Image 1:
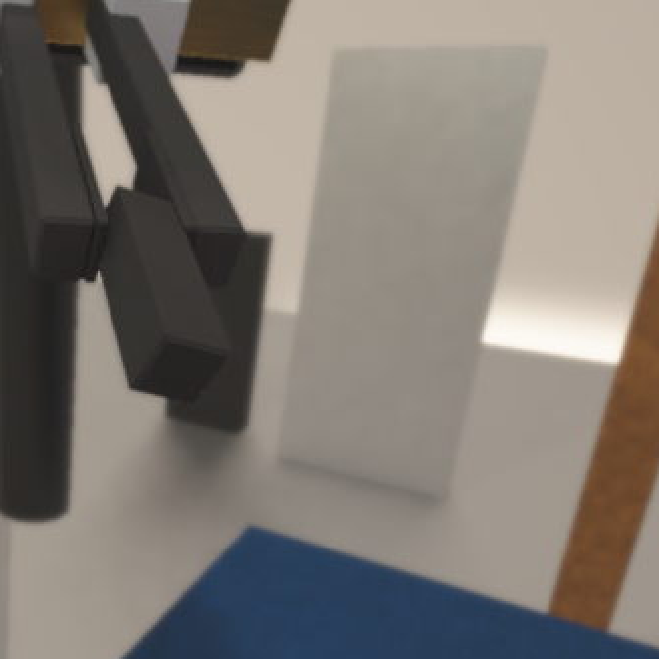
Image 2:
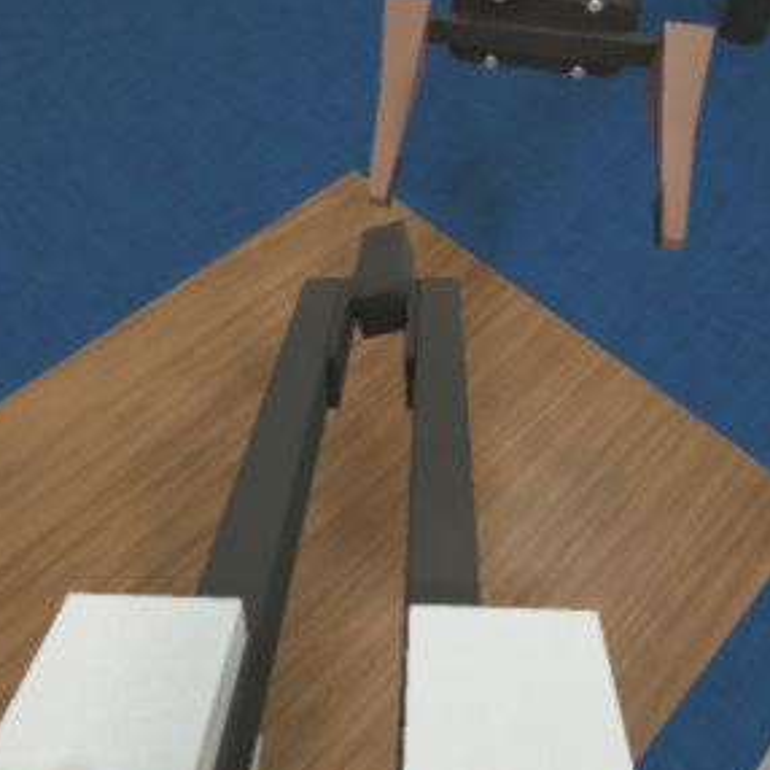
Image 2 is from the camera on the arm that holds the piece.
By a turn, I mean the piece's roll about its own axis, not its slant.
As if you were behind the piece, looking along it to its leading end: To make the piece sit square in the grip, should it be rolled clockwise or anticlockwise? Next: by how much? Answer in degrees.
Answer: 15 degrees clockwise
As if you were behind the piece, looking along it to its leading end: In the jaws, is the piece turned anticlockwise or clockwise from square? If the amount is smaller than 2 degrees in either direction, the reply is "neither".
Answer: Anticlockwise
